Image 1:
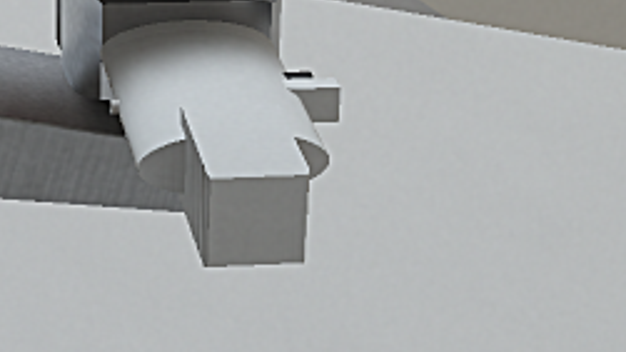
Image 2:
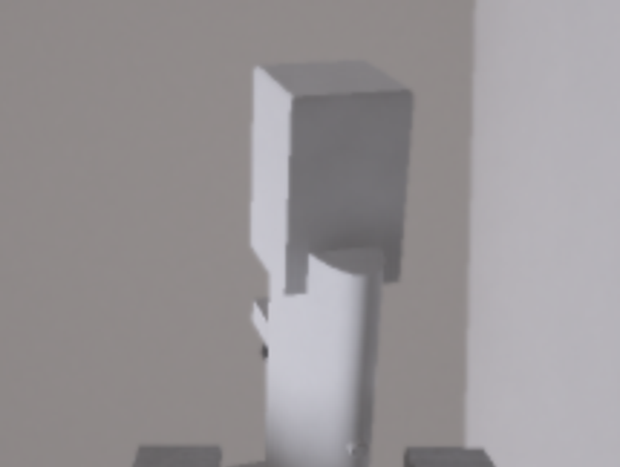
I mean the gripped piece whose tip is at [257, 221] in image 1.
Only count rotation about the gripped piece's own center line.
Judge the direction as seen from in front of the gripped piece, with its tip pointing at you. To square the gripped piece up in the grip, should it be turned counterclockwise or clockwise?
Clockwise
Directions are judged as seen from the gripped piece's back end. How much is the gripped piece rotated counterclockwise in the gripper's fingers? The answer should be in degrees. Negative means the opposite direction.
-14.6
